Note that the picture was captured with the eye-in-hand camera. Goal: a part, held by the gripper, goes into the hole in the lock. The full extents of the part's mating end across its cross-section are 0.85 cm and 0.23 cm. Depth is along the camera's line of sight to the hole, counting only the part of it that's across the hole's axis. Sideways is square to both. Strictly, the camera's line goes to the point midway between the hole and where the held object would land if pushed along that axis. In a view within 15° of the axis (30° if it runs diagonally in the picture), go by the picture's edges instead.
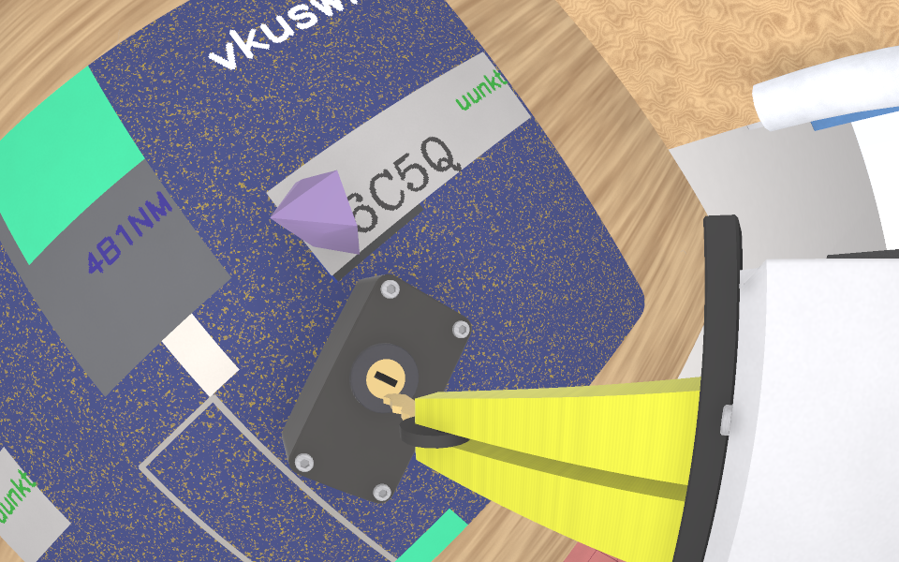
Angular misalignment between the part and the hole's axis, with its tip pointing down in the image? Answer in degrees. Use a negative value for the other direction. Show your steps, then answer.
Tip at (391,397)
30 mm back along its center line: (422,420)
If it were straight, that would be at (423,418)
The difference has a component of 2.9 px down in the image
At about 3.51 px/mm, that's 2.9 / 3.51 = 0.8 mm
Its tail end leans asin(0.8 / 30) = 2° that way, so its tip points up in the image
Answer: -2
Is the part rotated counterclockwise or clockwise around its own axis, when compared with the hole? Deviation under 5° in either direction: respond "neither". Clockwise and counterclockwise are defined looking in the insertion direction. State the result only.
counterclockwise
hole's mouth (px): (385,379)
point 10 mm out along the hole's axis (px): (394,384)
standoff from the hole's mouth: 6.9 mm
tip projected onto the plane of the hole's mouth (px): (385,393)
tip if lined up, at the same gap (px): (391,382)
